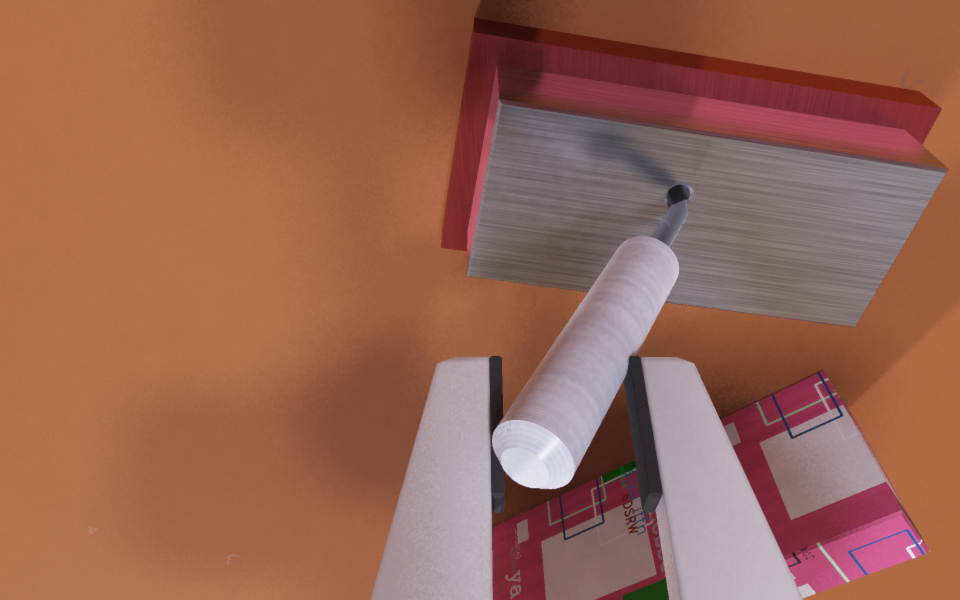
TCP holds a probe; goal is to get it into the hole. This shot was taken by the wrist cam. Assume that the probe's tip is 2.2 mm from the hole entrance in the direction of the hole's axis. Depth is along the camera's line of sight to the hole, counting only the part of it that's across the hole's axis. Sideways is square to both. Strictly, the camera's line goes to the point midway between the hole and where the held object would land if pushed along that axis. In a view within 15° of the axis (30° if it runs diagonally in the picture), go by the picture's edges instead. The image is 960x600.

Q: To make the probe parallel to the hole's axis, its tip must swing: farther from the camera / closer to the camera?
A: closer
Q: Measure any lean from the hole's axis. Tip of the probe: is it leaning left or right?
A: Right.
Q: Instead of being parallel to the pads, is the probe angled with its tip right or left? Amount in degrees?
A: right, 27 deg
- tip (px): (685, 200)
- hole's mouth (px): (679, 196)
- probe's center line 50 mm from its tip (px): (575, 382)
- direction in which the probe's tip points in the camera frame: [0.46, -0.53, 0.71]
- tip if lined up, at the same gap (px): (681, 202)
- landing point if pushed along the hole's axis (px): (682, 194)
